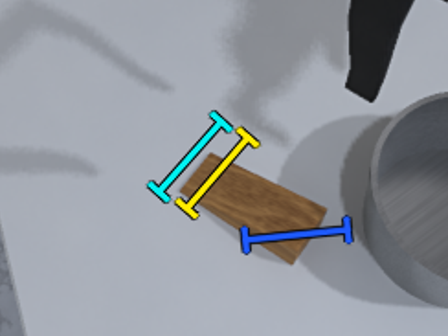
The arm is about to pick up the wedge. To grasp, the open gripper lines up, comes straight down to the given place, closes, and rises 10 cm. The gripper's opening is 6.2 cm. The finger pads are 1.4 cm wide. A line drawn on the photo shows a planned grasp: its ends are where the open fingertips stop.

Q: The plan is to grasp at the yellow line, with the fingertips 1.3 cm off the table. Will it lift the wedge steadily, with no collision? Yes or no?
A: No
